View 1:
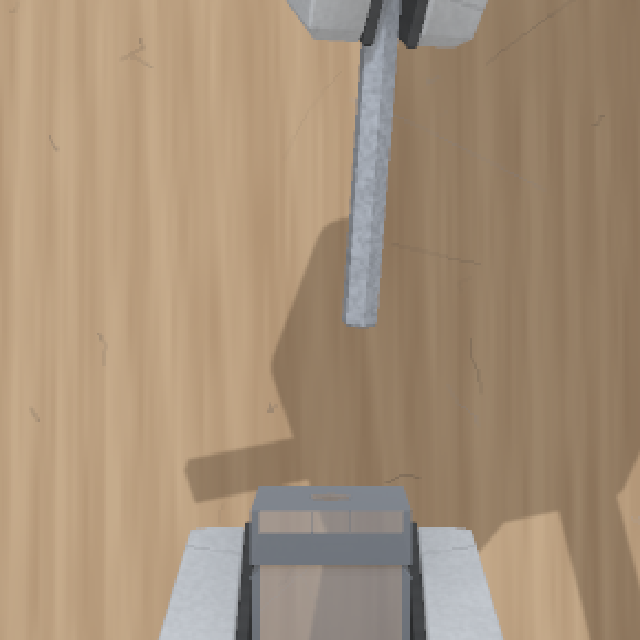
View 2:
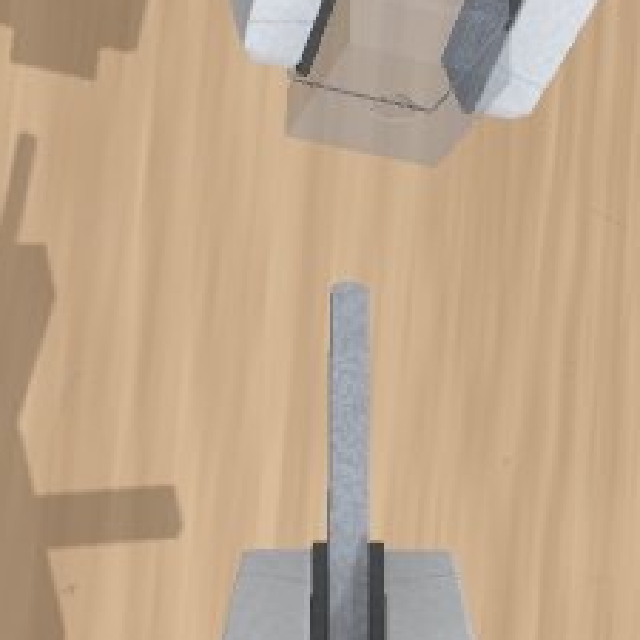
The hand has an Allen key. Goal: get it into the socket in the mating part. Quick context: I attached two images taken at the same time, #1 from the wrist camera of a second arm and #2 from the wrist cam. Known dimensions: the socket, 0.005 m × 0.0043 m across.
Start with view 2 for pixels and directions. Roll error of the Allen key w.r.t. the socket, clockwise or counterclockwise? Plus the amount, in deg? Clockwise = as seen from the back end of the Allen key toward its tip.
Hard to tell from this view: somewhere between 1° counterclockwise and 32° counterclockwise. A closer look or another angle would help.

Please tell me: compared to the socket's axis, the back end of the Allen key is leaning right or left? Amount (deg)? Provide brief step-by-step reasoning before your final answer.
Tip at (348, 291)
30 mm back along its center line: (348, 543)
If it were straight, that would be at (345, 566)
The difference has a component of 2.9 px right
At about 10.33 px/mm, that's 2.9 / 10.33 = 0.3 mm
Its back end leans asin(0.3 / 30) = 1° that way, so its tip points left
Answer: Right, 1°

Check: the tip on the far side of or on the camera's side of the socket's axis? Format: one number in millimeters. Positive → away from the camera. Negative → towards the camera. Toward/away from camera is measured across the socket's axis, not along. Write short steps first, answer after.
View 2: tip at (348, 291), socket at (395, 109)
View 1: tip at (359, 324), socket at (331, 497)
Let g be the gap along the axis, d the offset away from view 2's camera, and s the offset to the right in view 2
s ≈ -4.8 mm
In view 2 it looks 18.4 mm out along the axis: 0.84 g + 0.53 d + 0.01 s = 18.4
In view 1 it looks 20.5 mm out along the axis: 0.99 g + 0.15 d - 0.06 s = 20.5
Solving: g = 19.9 mm, d = 3.2 mm
Answer: 3.2

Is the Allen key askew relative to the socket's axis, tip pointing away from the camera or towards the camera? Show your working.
If it were straight, the Allen key would be seen about 63° from end-on
It's seen about 53° from end-on
Its back end leans 63 - 53 = 10° towards the camera, so its tip points away from the camera
Answer: Away
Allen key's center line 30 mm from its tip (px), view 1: (378, 59)
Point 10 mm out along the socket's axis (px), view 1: (331, 412)
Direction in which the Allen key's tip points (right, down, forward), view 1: [-0.06, 0.94, 0.34]
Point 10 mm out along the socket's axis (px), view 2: (395, 192)
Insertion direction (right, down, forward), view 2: [0.02, -0.94, 0.33]
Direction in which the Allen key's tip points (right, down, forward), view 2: [0.02, -0.86, 0.50]
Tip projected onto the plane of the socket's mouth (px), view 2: (350, 123)
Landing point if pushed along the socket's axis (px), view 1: (358, 491)

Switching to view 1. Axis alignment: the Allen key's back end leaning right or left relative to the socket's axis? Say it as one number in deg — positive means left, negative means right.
-4
